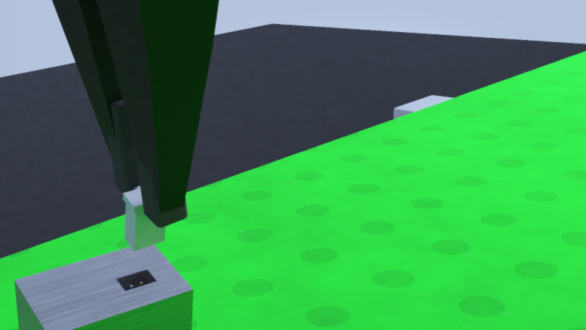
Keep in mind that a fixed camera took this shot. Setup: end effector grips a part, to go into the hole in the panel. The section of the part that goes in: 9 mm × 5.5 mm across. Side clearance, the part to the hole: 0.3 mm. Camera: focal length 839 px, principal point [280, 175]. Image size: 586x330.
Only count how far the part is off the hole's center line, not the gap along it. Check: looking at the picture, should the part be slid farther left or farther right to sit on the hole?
Farther left

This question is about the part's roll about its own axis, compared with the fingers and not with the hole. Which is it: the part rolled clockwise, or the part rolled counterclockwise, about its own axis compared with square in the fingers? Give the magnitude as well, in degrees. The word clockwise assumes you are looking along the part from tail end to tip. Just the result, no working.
2° counterclockwise

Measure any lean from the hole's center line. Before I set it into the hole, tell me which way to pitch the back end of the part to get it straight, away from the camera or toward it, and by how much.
Away from the camera by 7°

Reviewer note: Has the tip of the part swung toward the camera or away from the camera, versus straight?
The tip has swung 7° away from the camera.

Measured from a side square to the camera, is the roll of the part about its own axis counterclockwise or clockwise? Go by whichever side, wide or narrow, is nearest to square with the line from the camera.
Counterclockwise

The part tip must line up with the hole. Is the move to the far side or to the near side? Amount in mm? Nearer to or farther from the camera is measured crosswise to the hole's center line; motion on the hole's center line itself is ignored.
5.0 mm to the far side

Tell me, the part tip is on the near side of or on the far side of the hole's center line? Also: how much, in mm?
5.0 mm to the near side

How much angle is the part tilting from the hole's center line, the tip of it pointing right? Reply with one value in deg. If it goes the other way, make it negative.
-2
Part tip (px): [144, 240]
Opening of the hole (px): [136, 280]
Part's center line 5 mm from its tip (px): [145, 226]
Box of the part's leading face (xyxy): [124, 229, 164, 252]
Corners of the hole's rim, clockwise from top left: [115, 278], [147, 269], [156, 281], [125, 291]
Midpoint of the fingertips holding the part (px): [151, 201]
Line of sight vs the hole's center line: 52°
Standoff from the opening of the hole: 16.9 mm
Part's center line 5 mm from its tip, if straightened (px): [144, 224]
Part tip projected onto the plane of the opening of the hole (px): [144, 291]
